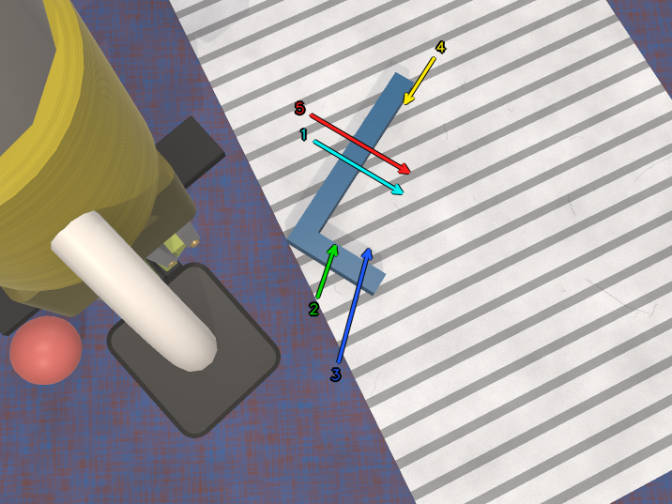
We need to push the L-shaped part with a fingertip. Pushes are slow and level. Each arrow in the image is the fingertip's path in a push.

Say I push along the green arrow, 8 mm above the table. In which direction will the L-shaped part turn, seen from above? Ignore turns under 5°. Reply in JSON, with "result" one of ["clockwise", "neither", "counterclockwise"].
{"result": "neither"}

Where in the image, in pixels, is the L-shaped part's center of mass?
(349, 189)

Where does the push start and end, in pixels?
From (317, 297) to (334, 246)
